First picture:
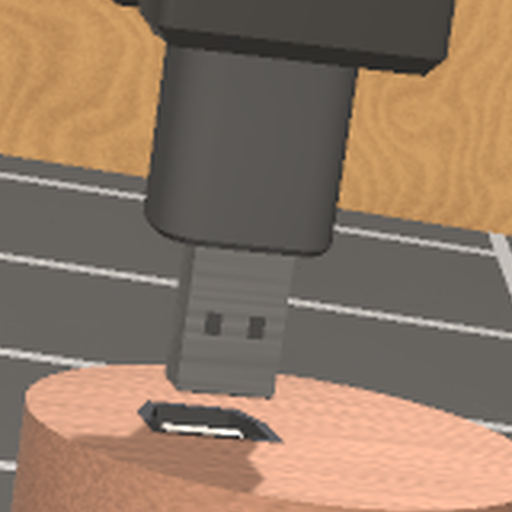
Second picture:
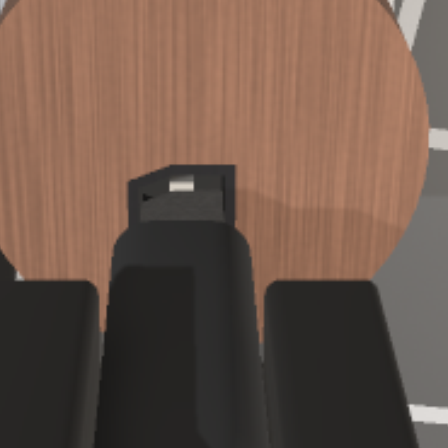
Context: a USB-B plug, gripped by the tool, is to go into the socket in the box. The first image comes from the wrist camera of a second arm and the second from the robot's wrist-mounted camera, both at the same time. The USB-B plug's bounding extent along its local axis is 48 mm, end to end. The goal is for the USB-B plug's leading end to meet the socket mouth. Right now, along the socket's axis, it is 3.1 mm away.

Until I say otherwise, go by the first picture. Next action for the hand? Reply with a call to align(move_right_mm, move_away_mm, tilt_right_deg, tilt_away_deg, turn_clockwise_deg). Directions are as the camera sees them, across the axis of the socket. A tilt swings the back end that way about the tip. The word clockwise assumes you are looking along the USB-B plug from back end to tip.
align(-0.3, -0.1, 0, 0, 0)
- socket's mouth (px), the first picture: [204, 421]
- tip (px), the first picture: [214, 384]
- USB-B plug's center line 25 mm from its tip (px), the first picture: [259, 72]
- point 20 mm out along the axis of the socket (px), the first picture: [241, 174]
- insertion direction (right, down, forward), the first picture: [-0.15, 0.93, 0.32]
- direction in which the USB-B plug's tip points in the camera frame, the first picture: [-0.15, 0.93, 0.33]
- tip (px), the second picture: [181, 229]
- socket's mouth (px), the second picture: [181, 217]
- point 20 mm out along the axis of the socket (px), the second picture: [180, 325]
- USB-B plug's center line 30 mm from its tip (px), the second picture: [181, 413]
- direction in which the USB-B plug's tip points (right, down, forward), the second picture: [0.00, -0.49, 0.87]
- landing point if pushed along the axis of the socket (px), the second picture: [181, 214]
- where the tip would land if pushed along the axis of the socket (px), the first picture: [208, 421]
